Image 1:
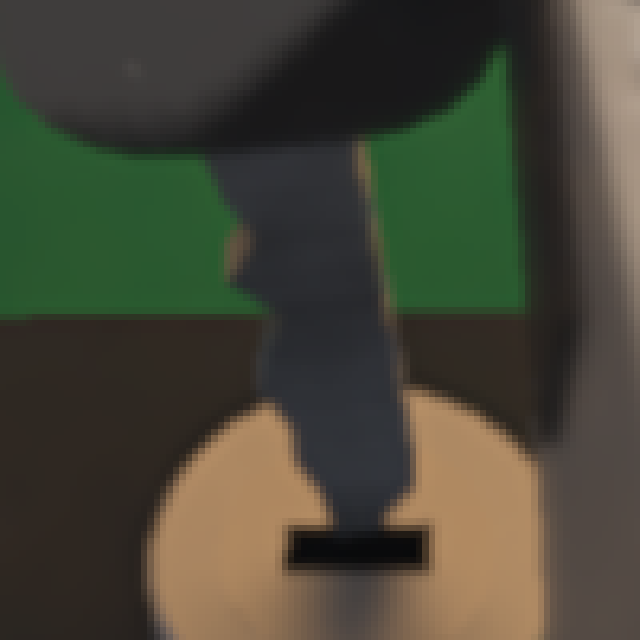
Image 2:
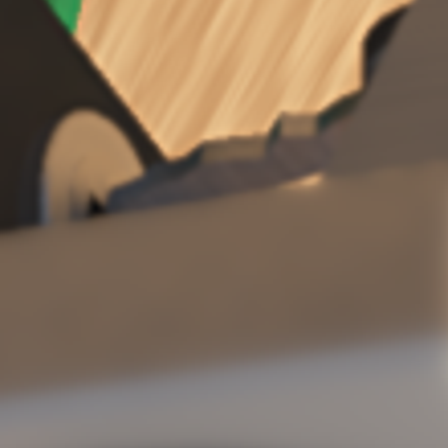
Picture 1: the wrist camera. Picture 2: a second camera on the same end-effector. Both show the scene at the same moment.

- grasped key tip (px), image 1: (354, 512)
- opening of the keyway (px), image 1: (357, 548)
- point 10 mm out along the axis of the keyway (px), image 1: (350, 411)
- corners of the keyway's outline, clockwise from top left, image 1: (284, 525), (431, 523), (432, 573), (282, 574)
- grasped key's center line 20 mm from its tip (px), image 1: (291, 211)
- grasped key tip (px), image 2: (112, 206)
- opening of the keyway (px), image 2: (107, 226)
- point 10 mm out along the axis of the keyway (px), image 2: (219, 199)
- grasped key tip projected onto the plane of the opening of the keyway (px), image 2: (109, 207)
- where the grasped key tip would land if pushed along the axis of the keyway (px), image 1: (354, 515)
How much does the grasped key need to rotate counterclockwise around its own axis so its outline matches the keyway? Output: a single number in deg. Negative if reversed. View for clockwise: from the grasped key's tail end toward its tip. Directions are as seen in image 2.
-1
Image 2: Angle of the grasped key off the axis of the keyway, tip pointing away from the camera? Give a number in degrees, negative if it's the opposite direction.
3
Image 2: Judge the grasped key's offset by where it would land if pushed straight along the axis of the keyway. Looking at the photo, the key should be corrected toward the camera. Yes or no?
Yes
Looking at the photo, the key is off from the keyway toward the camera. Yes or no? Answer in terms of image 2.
No
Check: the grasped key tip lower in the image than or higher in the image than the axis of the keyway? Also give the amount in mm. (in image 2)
1.5 mm higher
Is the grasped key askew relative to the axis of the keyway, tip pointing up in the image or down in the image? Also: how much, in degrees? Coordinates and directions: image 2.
4° down
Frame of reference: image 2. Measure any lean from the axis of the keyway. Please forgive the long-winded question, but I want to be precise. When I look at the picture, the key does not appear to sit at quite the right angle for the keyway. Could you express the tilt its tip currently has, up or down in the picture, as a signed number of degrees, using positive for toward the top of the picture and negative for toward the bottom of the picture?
-4°
